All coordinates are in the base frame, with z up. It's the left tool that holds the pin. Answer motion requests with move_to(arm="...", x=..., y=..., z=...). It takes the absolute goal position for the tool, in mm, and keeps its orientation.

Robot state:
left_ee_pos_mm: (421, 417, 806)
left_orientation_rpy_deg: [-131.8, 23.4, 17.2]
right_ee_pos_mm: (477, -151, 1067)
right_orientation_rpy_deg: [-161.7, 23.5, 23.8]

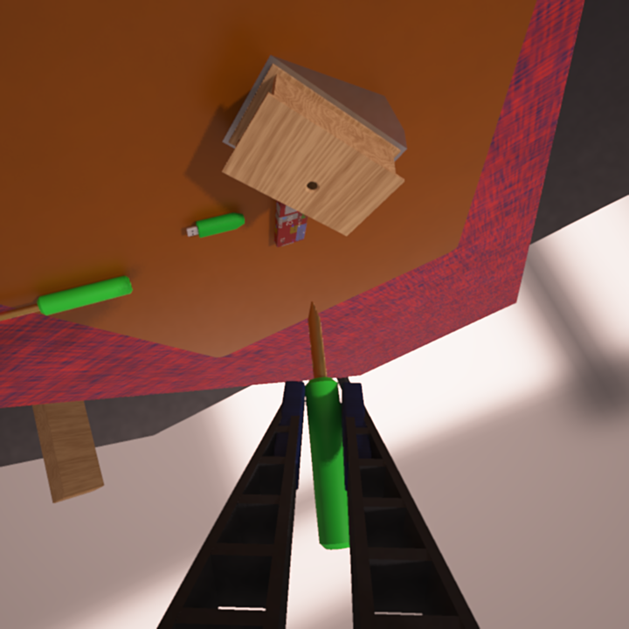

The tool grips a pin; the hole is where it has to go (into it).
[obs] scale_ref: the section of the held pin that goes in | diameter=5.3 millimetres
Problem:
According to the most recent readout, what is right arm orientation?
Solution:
[-161.7, 23.5, 23.8]

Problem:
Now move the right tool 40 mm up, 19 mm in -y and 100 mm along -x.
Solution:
move_to(arm="right", x=377, y=-170, z=1107)
